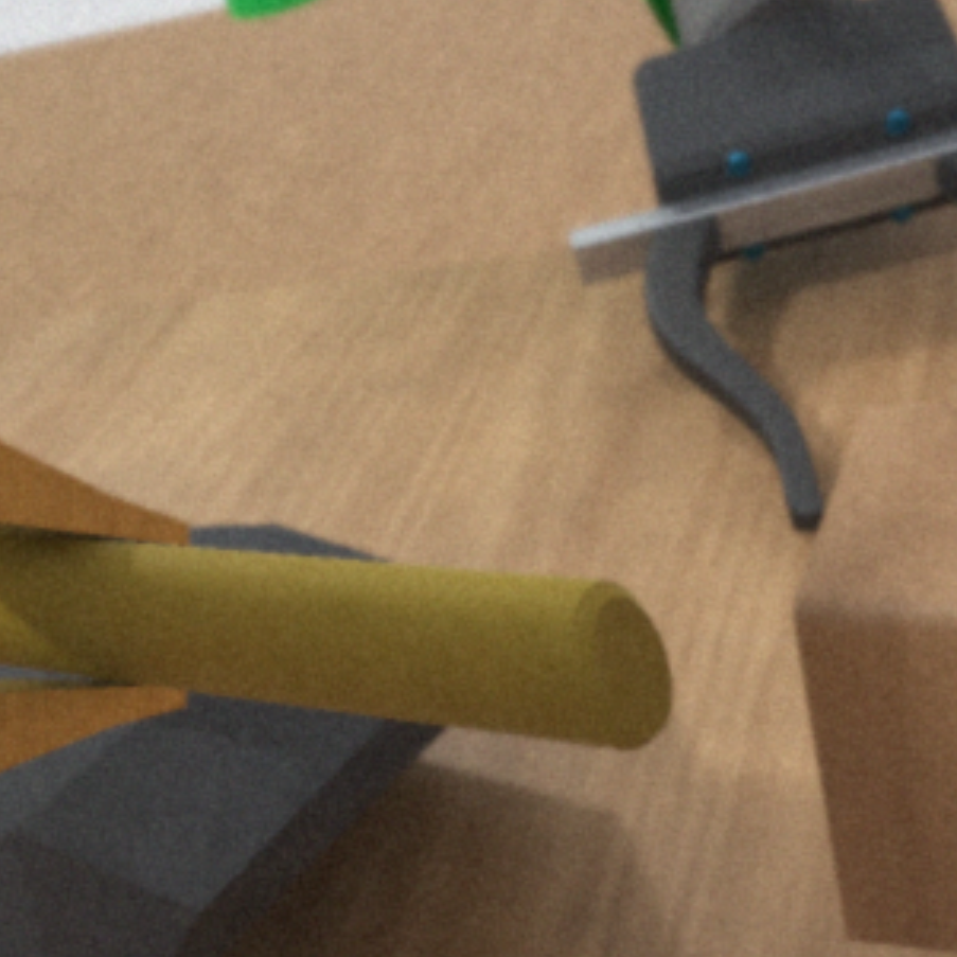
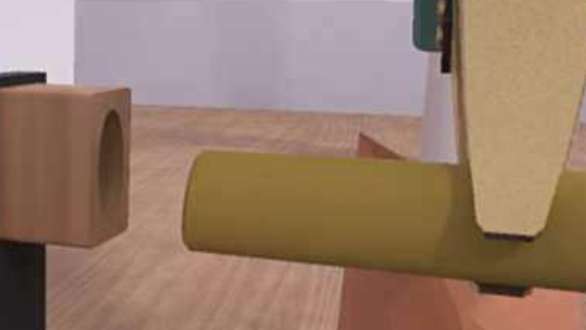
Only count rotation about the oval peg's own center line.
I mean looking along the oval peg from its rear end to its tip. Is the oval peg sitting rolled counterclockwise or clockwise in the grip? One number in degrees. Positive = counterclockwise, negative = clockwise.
25
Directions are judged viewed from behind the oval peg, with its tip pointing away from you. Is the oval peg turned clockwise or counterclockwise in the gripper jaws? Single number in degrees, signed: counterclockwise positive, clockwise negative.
25
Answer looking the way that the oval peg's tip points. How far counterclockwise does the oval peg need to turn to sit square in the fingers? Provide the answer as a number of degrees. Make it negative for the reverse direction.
-25
